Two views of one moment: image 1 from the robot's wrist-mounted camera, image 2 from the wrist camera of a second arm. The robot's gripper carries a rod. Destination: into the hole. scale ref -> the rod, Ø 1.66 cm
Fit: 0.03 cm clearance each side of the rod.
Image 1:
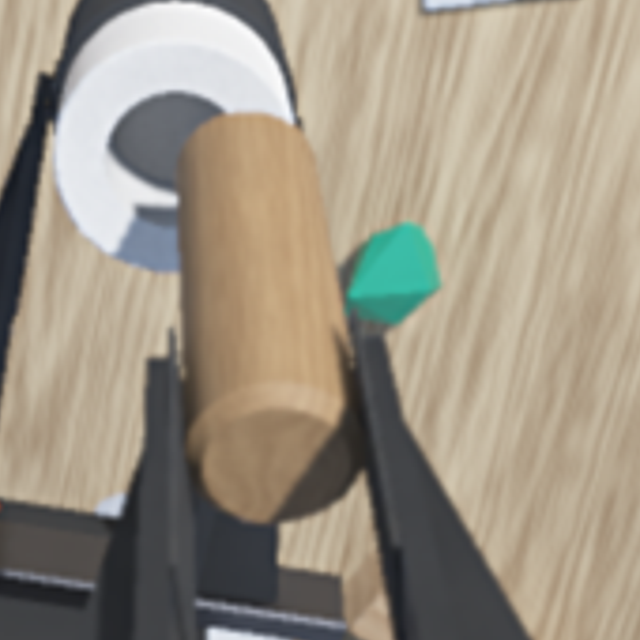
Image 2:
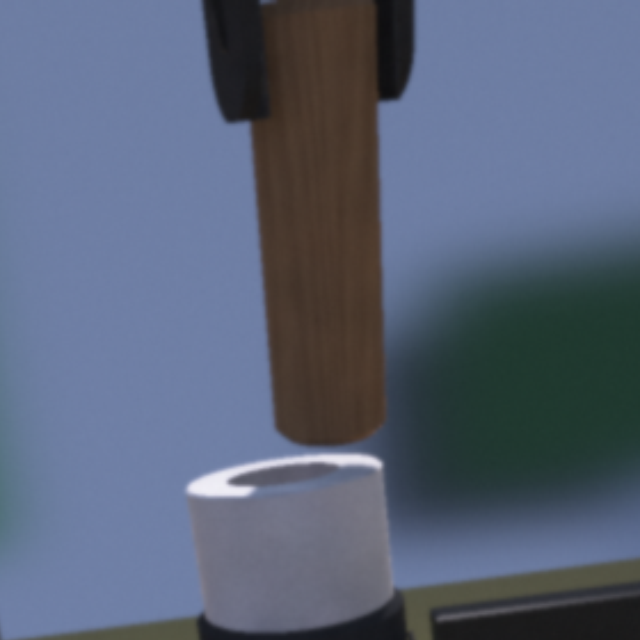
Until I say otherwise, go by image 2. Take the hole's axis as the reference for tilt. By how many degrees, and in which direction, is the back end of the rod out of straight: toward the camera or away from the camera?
11°, toward the camera

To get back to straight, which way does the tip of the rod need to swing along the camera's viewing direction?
Toward the camera

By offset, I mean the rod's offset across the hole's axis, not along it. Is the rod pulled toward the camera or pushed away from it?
pushed

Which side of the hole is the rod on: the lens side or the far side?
the far side

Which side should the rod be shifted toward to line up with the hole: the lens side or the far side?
the lens side

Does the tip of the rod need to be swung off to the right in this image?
Yes.

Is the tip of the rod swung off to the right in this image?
No.

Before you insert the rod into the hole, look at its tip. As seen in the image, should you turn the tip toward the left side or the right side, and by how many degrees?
The right side, 3 degrees

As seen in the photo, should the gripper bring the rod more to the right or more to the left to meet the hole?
It should bring it more to the left.
